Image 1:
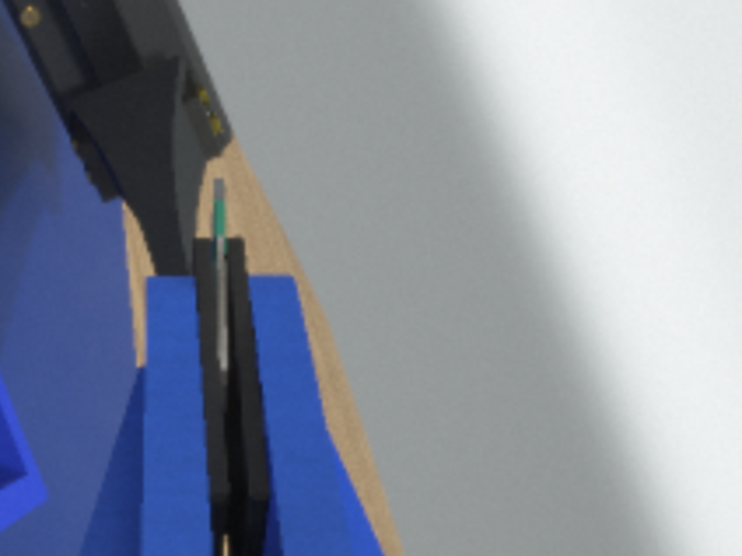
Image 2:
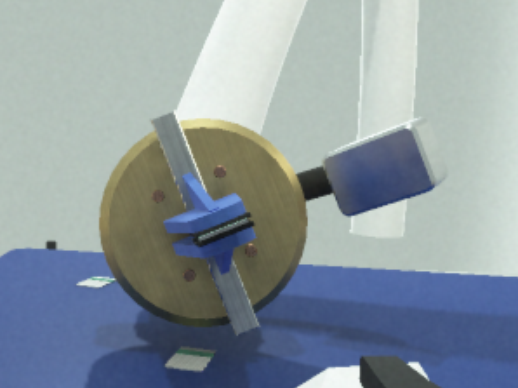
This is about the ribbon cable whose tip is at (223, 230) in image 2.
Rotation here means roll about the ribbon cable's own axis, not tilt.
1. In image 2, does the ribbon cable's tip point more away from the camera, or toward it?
toward
